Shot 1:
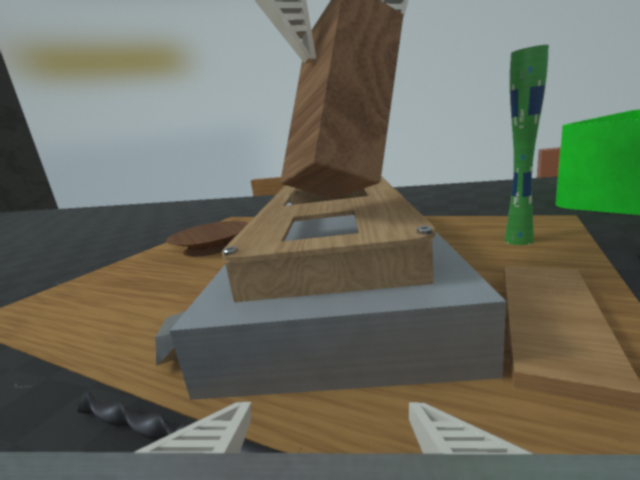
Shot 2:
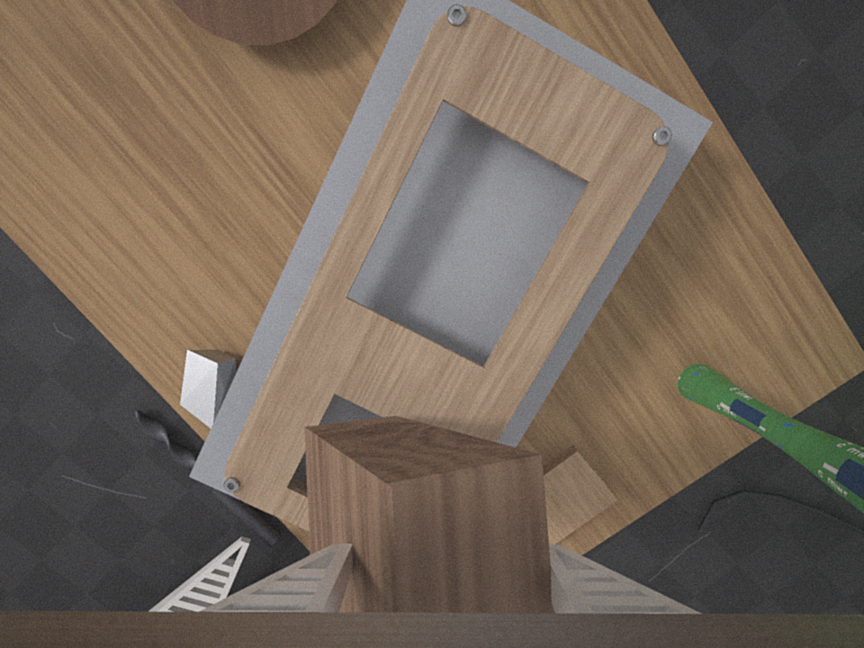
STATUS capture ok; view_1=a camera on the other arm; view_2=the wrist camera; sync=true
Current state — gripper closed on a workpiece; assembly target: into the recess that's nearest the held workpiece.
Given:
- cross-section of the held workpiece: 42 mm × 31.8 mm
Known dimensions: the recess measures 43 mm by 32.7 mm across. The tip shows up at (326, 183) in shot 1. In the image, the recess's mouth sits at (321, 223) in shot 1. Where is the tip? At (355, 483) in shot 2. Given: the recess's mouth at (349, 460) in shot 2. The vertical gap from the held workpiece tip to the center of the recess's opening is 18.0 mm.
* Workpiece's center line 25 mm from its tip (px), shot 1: (334, 133)
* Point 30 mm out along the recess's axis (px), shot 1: (313, 159)
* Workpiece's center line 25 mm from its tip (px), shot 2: (378, 503)
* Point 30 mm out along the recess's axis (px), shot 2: (332, 507)
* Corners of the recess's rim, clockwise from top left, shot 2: (334, 393), (413, 432), (363, 523), (286, 487)
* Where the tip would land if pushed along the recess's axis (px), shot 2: (362, 457)
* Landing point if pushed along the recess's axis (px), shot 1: (330, 221)
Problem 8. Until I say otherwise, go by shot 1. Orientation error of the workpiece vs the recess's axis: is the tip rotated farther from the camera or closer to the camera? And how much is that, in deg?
26 deg closer
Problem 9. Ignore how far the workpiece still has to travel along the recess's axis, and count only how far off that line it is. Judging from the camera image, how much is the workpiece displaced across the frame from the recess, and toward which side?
4 mm toward the right
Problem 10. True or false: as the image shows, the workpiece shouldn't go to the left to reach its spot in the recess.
False
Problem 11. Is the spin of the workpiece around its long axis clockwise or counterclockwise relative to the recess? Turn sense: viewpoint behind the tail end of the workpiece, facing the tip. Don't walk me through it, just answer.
Counterclockwise
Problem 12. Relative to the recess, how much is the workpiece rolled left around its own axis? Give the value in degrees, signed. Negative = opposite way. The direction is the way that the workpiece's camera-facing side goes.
-28
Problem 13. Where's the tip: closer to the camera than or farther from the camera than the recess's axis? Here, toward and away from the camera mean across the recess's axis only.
Farther
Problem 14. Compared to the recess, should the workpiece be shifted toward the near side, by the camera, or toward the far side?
Toward the near side, 3 mm.
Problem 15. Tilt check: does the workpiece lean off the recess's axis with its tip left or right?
Left
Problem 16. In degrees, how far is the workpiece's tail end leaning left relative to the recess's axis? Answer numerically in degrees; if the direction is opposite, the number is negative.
-16
